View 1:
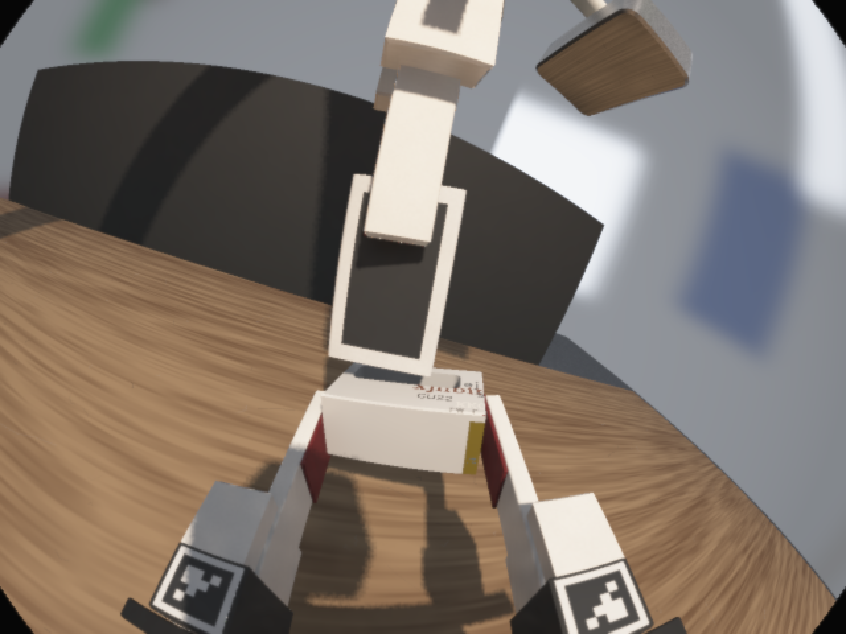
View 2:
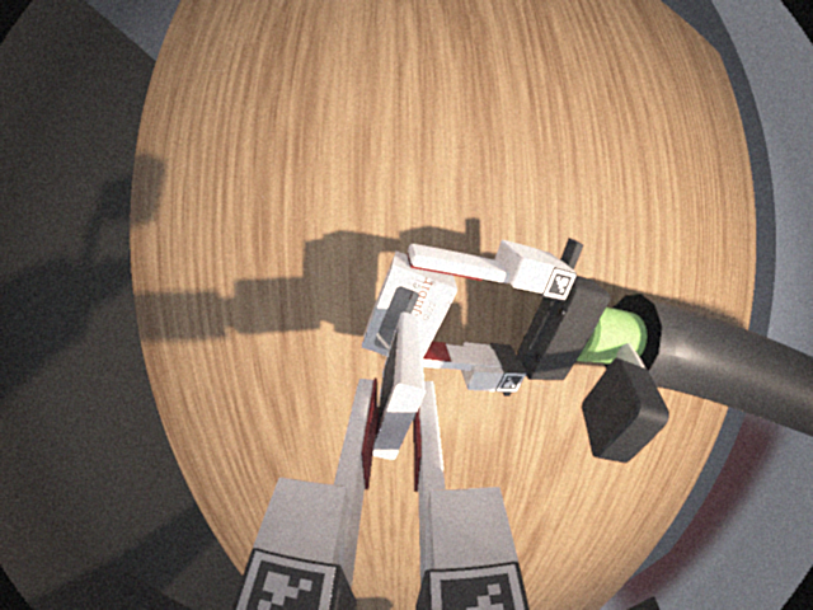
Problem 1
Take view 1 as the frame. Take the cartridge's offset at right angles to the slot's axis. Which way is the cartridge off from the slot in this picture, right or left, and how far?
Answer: Left, 9.1 mm

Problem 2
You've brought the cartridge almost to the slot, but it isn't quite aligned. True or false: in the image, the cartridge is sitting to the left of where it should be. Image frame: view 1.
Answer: True

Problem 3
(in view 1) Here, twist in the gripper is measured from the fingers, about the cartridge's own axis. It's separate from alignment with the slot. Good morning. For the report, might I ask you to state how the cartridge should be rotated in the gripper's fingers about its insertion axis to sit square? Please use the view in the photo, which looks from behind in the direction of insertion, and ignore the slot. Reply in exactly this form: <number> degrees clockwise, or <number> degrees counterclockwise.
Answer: 16 degrees counterclockwise

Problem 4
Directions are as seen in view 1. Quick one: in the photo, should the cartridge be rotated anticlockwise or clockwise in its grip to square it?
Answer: It should be rotated anticlockwise in its grip.

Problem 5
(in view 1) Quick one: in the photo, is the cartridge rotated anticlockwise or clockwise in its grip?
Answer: It's rotated clockwise in its grip.

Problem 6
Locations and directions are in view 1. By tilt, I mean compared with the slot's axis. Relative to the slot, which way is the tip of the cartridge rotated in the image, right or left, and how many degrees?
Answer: Left, 7 degrees

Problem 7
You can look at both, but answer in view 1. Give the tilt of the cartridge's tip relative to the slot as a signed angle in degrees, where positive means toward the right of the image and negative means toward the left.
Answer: -7°

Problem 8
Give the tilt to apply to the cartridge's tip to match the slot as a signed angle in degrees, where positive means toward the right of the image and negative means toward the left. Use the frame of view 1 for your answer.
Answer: +7°

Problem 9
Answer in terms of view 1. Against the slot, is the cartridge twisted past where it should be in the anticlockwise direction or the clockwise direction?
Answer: anticlockwise

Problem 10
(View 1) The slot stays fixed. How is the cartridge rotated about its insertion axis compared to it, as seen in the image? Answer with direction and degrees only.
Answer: counterclockwise 4 degrees

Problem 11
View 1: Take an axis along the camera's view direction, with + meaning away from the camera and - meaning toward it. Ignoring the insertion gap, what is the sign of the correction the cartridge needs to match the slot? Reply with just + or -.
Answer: +

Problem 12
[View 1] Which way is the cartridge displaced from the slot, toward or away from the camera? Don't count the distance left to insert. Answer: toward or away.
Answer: toward
